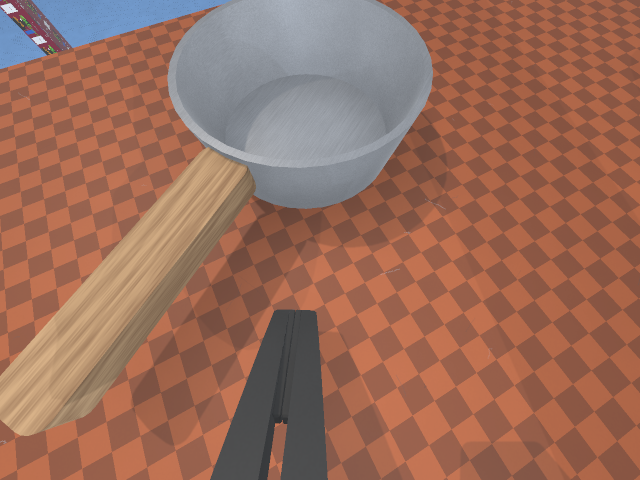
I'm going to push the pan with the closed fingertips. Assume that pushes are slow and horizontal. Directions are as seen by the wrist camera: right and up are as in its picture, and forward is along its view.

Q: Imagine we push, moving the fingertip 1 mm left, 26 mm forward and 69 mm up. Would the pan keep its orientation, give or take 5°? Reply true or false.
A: true
